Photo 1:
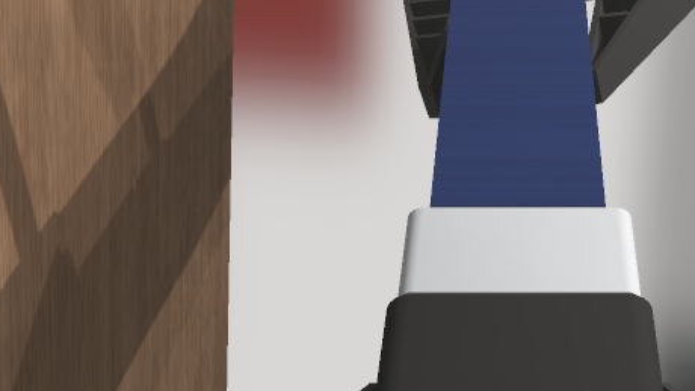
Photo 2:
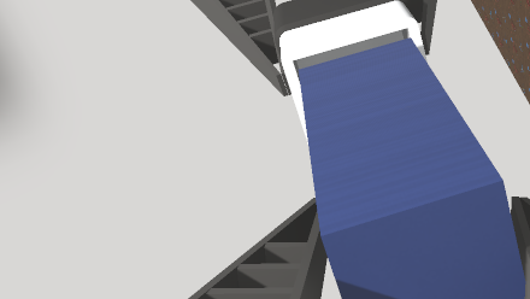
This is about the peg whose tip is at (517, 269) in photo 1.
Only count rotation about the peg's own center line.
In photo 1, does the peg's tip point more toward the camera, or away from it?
Toward

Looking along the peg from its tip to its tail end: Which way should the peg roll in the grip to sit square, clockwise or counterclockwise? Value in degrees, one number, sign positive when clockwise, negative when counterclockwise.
-13
